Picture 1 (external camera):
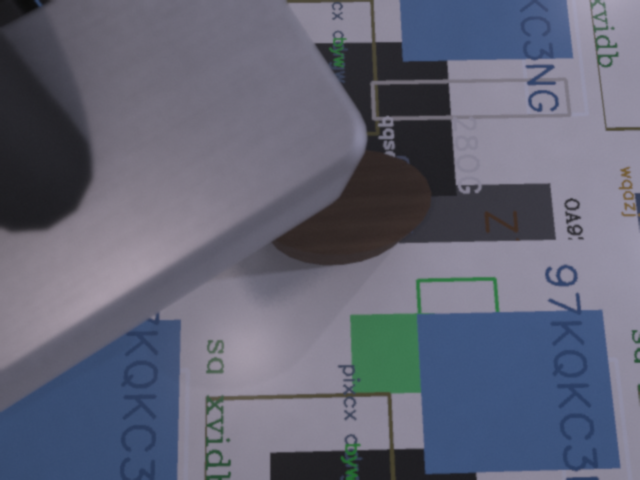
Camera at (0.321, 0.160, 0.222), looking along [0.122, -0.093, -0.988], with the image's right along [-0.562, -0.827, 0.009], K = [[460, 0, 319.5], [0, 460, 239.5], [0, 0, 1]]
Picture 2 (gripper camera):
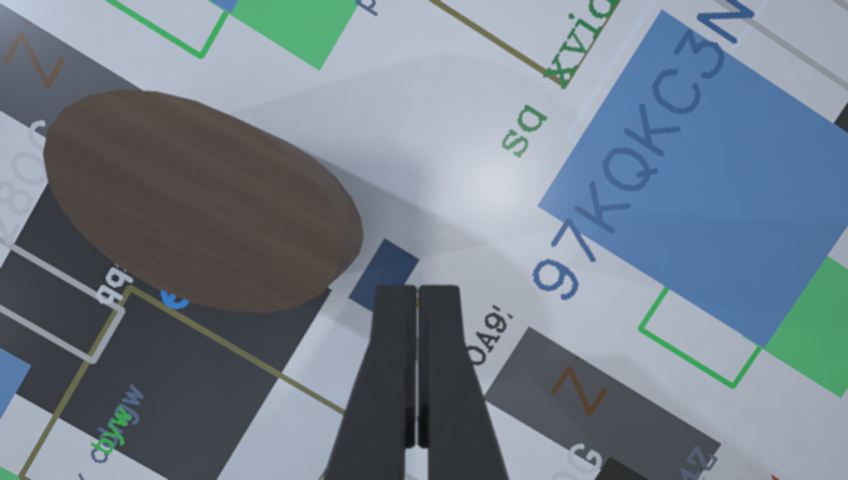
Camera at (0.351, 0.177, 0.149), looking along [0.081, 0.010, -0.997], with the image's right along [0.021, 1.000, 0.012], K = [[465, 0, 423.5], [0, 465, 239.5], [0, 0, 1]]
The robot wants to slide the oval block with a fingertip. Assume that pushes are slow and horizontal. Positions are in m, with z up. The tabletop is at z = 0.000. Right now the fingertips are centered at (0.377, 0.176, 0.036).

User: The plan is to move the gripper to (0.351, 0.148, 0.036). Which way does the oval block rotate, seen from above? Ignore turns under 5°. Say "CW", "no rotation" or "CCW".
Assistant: CCW
